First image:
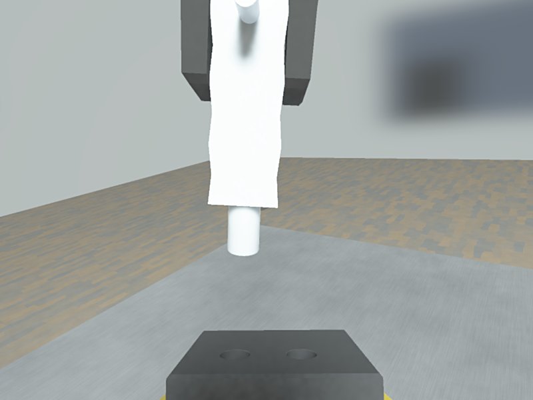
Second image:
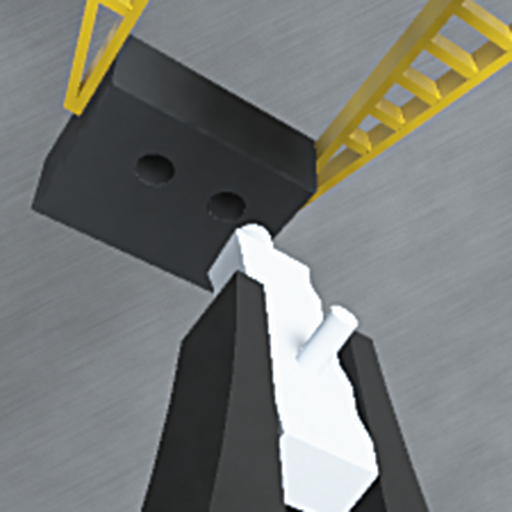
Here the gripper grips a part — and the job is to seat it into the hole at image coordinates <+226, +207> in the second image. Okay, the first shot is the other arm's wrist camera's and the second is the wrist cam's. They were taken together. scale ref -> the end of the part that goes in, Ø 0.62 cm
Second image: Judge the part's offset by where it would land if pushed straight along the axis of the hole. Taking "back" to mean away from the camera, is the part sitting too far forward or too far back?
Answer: too far forward

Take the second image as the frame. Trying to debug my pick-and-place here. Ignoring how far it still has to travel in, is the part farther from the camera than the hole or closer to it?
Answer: Closer

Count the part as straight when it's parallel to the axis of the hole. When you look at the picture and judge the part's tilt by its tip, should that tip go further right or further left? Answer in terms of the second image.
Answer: The tip should go further right.

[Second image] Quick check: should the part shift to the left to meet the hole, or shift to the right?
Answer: It should shift to the left.

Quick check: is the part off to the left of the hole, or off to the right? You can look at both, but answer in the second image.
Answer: It's off to the right.

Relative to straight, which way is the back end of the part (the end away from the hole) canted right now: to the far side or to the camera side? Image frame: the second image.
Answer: Camera side
